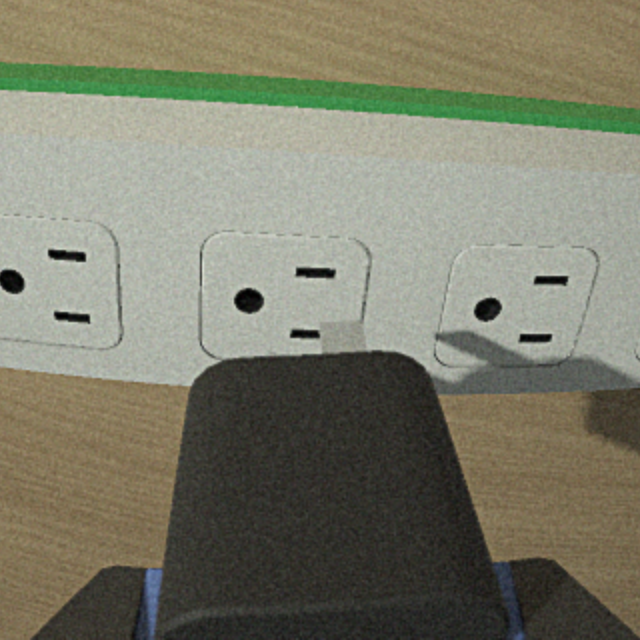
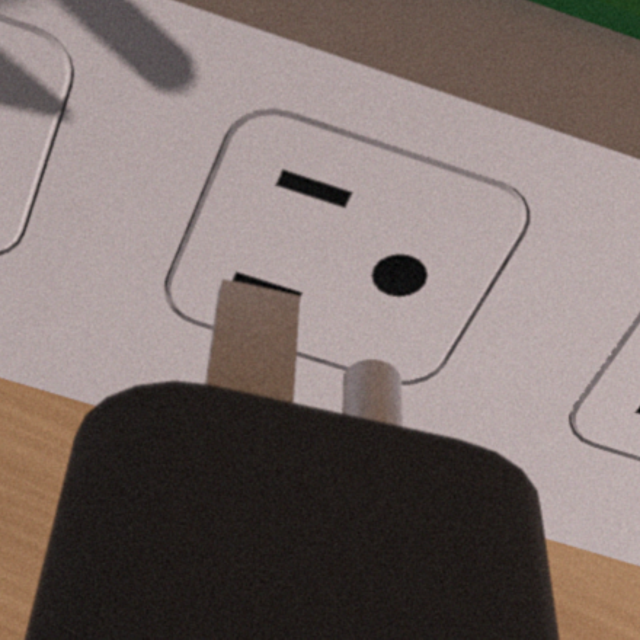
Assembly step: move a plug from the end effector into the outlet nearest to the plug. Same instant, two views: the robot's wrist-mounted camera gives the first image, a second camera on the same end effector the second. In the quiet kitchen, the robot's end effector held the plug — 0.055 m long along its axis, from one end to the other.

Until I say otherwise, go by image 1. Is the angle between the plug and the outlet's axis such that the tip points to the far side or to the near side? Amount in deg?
far side, 2.2 degrees
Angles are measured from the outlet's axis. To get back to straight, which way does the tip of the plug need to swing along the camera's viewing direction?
Toward the camera
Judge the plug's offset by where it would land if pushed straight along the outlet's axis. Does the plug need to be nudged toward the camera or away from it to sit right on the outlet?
Toward it
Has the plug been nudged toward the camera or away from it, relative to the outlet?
Away from it
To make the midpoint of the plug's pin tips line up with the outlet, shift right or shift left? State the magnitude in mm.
left, 3.5 mm
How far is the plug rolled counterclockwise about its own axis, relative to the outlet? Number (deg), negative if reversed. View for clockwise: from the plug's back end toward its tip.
6.3
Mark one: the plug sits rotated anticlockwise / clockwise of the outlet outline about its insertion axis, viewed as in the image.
anticlockwise
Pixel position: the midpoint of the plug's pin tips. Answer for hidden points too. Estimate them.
(307,360)
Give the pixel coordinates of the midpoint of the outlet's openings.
(282,302)
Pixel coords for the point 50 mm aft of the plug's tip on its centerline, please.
(330,633)
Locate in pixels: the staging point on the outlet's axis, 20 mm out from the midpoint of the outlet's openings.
(284,373)
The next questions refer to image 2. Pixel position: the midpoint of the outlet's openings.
(341,257)
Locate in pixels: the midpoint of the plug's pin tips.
(302,360)
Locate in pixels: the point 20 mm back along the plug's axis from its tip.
(290,573)
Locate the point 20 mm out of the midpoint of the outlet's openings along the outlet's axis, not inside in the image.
(341,416)
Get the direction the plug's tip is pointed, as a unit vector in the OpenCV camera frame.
[0.08, -0.57, 0.82]
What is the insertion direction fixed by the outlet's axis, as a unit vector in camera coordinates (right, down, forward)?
[0.06, -0.54, 0.84]
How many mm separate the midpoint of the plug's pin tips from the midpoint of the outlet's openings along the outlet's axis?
15.6 mm
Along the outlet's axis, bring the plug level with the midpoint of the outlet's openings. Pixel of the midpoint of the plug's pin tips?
(306,240)
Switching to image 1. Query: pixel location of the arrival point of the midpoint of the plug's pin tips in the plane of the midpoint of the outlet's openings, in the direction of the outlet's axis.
(303,306)
